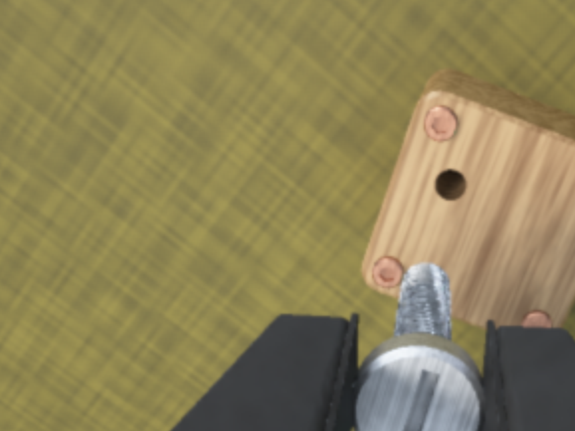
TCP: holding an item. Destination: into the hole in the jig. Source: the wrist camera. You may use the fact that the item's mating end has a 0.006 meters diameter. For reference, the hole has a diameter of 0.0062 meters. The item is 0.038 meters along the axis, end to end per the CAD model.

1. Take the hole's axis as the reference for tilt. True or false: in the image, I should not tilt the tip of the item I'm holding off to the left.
True
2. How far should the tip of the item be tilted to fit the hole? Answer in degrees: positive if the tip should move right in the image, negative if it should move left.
+3°
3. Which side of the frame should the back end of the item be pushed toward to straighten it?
Left
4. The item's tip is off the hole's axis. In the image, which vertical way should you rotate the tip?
Up
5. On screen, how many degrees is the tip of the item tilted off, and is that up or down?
6°, down
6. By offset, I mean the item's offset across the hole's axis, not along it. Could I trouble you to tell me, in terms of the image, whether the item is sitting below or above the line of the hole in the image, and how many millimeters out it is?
Above, 5.6 mm
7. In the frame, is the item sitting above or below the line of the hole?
Above
